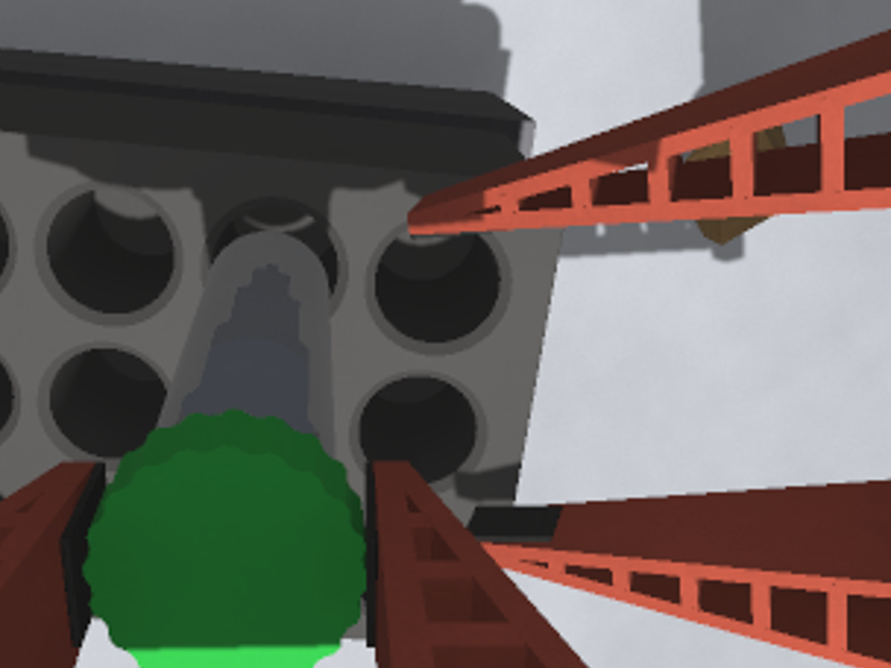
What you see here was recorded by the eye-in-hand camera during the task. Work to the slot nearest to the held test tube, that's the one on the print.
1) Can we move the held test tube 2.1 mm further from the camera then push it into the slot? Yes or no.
No. That move goes the wrong way. Shift the held test tube 2.1 mm nearer to the camera. Then guide it straight in.
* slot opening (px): (274, 271)
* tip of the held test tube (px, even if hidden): (268, 290)
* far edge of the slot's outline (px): (261, 330)
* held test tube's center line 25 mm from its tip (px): (262, 331)
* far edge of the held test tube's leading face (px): (257, 341)
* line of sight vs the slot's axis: 16 degrees
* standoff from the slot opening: 6.4 mm
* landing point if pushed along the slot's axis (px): (270, 281)
